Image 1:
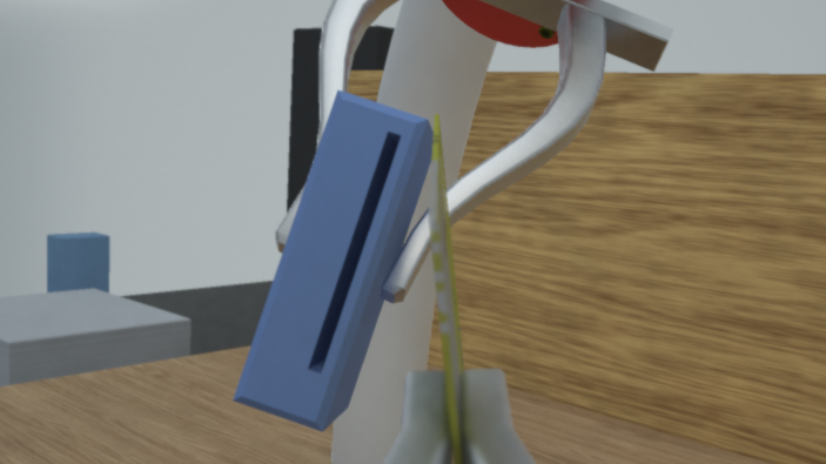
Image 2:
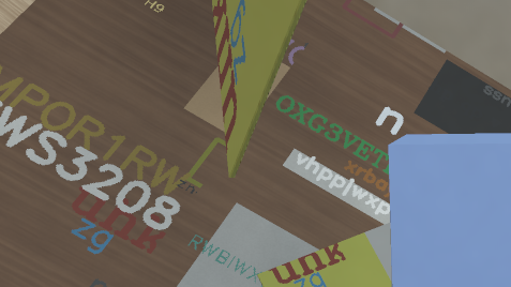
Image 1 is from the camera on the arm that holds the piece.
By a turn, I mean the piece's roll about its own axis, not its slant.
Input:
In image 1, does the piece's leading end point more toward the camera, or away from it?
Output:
Away
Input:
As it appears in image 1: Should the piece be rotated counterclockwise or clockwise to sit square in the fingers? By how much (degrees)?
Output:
4 degrees clockwise
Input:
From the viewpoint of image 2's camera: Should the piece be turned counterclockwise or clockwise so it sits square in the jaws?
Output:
Counterclockwise
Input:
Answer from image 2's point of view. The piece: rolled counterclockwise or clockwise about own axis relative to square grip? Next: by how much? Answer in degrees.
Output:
4 degrees clockwise
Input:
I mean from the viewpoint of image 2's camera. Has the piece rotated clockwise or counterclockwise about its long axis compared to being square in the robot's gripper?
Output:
Clockwise
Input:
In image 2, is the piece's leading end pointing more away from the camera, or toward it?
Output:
Toward
